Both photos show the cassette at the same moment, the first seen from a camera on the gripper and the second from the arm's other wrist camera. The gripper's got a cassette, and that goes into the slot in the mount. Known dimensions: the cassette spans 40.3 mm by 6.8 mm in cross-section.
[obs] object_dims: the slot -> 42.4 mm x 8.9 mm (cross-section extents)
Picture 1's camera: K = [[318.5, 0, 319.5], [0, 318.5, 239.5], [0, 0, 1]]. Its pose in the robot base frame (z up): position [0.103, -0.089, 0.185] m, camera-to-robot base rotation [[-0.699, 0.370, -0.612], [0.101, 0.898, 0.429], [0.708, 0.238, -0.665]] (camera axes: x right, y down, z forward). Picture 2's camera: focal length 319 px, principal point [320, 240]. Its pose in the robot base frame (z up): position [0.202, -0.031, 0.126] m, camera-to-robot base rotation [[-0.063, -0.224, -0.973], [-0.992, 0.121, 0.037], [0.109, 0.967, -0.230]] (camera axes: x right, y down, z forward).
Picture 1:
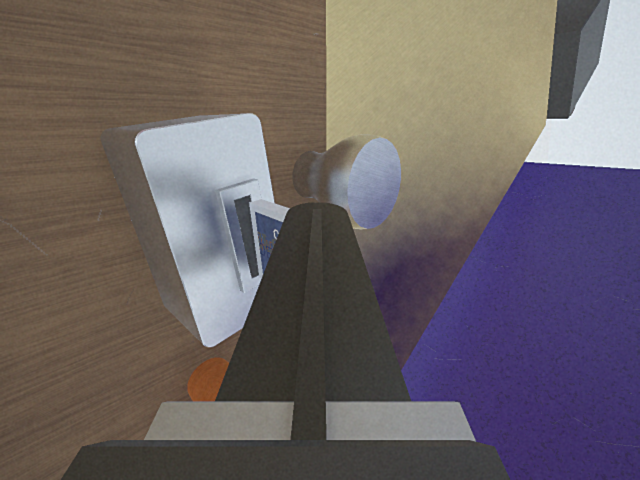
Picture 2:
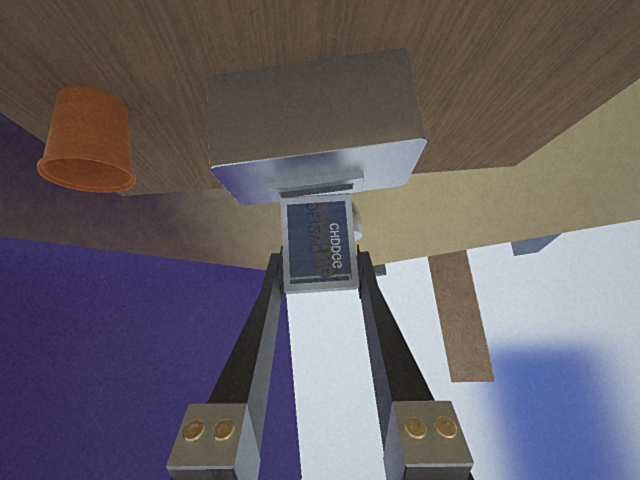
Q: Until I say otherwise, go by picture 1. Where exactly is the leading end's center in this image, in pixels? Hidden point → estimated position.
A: [258, 238]
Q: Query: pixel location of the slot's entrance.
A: [251, 238]
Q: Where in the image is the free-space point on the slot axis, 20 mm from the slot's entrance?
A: [276, 248]
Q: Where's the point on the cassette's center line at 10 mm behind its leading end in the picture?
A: [271, 244]
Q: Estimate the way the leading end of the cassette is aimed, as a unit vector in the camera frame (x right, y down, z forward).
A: [-0.71, -0.28, 0.65]
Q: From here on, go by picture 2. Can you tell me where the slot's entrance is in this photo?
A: [316, 191]
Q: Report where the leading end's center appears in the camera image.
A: [315, 196]
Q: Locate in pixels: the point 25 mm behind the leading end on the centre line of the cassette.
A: [318, 237]
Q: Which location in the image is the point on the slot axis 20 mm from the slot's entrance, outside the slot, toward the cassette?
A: [319, 224]
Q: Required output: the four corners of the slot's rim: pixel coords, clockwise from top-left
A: [278, 192], [352, 183], [352, 189], [281, 198]
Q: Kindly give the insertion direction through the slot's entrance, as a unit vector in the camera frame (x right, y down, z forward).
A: [-0.11, -0.97, 0.23]
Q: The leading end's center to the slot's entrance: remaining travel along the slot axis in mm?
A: 2 mm
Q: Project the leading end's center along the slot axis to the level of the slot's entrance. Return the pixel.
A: [315, 192]
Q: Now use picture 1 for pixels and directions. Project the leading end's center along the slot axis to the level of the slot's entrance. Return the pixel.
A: [256, 237]
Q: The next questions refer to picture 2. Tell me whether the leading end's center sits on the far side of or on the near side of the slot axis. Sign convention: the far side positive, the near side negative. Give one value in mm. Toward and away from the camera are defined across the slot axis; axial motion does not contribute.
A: +3
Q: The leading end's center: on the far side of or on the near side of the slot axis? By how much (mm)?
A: 3 mm to the far side
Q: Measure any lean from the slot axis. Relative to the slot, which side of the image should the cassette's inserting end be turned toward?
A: Left
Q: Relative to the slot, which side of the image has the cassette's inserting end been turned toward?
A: Right
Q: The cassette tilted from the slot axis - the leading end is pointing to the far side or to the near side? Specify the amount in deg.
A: 0 deg
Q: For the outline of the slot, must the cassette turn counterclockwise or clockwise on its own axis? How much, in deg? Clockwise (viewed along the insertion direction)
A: 3 deg counterclockwise
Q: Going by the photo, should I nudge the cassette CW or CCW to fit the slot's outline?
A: Nudge it 3° CCW.
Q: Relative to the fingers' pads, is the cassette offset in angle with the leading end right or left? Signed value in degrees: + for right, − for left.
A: -3
